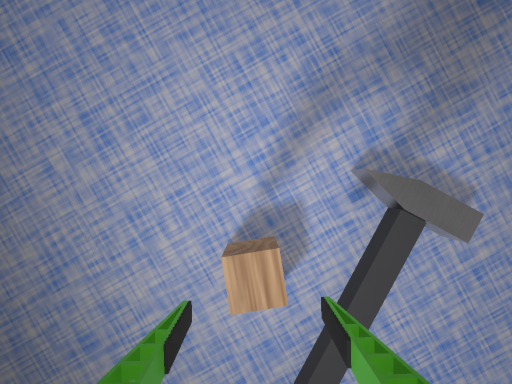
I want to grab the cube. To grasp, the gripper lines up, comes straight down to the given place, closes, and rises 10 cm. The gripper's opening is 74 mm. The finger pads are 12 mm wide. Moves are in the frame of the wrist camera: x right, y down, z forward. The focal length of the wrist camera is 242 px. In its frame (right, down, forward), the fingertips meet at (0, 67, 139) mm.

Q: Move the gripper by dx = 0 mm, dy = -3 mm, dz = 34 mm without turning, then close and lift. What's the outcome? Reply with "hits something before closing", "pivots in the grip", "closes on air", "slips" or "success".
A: closes on air

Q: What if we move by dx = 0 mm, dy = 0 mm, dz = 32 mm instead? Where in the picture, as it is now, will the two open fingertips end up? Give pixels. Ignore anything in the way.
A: (204, 288) and (308, 285)

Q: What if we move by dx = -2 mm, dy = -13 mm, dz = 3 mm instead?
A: (190, 286) and (316, 283)
